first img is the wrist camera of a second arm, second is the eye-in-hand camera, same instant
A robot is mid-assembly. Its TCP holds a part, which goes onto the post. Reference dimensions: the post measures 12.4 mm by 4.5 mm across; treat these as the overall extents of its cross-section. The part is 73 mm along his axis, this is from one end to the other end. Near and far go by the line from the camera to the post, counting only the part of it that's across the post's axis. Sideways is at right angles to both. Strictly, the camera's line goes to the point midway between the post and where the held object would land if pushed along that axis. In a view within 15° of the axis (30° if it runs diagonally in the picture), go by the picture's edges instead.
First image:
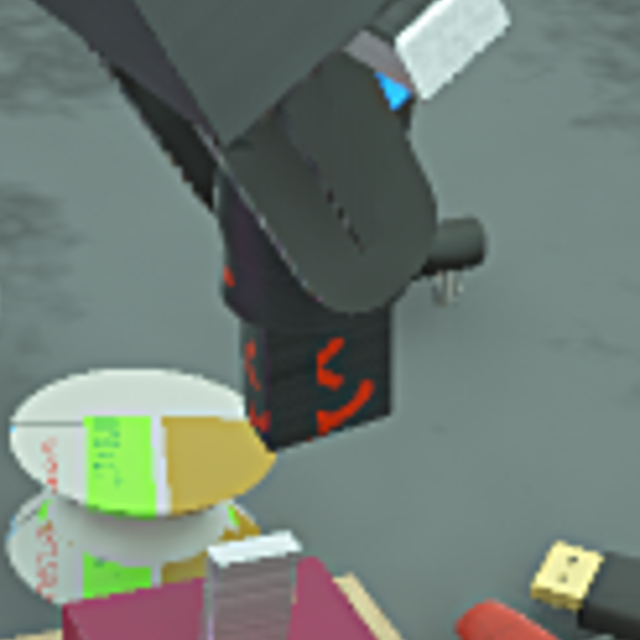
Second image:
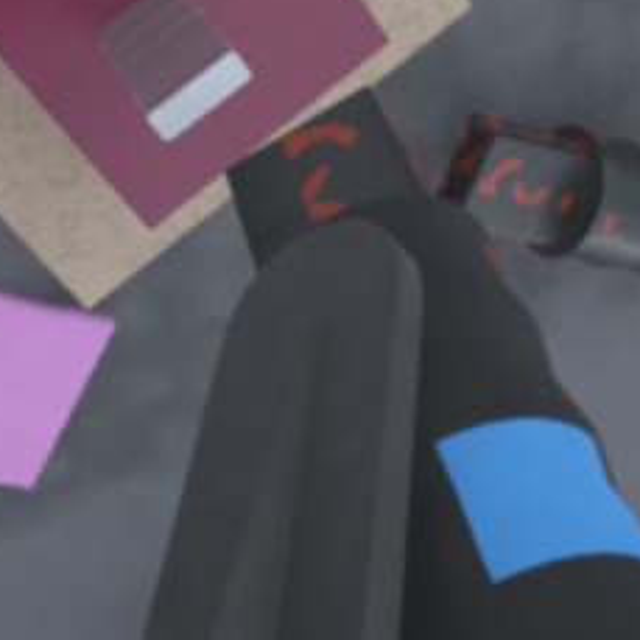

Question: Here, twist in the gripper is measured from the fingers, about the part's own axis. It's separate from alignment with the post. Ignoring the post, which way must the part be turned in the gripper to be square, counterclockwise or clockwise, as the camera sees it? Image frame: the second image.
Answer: It must be turned counterclockwise in the gripper.
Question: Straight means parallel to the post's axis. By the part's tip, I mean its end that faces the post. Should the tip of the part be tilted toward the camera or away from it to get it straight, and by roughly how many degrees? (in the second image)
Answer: Away from the camera, 4°
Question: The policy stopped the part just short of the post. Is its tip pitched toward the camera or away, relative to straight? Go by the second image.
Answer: Its tip is pitched toward the camera.
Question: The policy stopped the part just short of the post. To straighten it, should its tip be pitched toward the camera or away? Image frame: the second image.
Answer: Its tip should be pitched away from the camera.
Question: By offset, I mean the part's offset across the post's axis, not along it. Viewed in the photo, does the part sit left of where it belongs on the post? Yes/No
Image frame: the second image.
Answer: No
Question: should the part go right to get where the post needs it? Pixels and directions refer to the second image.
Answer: no
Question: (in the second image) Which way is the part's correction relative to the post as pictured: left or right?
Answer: Left
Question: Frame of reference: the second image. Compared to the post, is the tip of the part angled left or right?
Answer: Right.
